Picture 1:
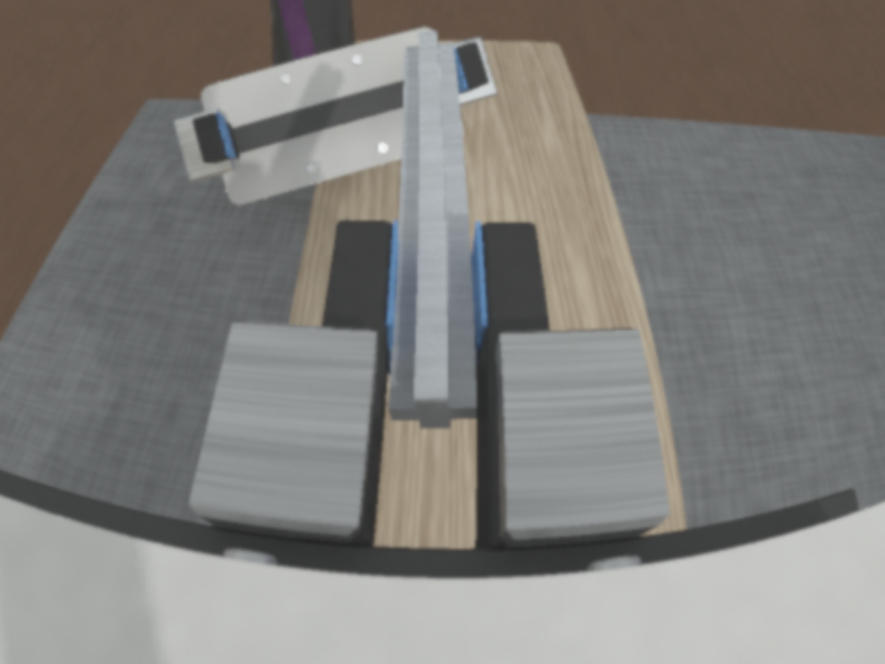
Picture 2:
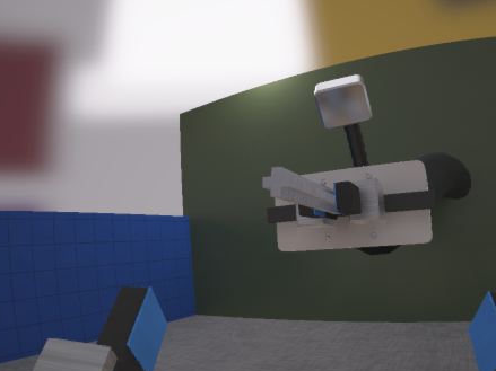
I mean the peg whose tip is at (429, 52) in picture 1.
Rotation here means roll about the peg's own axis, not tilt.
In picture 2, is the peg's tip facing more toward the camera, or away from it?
Toward

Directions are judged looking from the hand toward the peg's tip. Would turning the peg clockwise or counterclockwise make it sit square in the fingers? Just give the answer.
Clockwise

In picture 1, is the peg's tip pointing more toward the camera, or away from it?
Away
